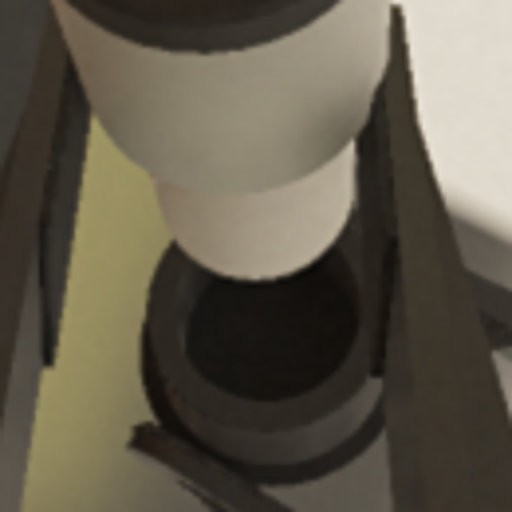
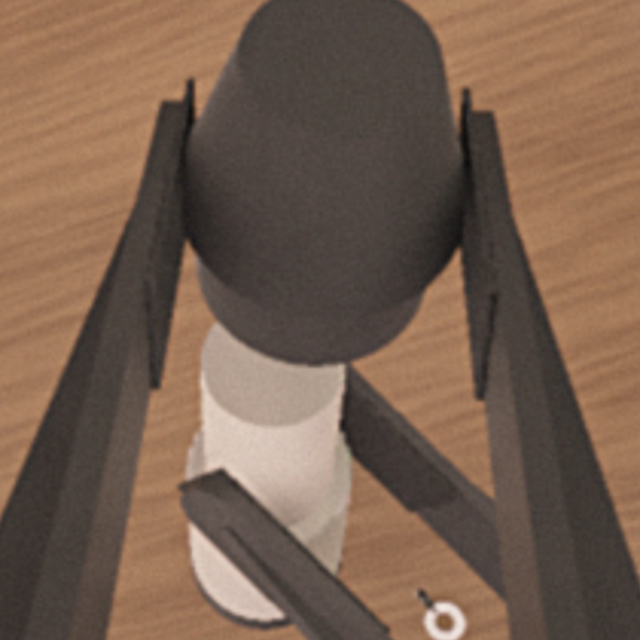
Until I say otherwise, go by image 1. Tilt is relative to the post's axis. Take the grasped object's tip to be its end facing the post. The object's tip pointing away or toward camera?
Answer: away

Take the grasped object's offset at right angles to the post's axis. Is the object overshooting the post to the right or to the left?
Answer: left

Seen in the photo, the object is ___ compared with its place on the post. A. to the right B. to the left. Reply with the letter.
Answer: B

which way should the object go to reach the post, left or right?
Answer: right

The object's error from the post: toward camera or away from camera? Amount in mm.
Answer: Toward camera, 5.3 mm.

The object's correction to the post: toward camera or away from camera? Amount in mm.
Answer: Away from camera, 5.3 mm.
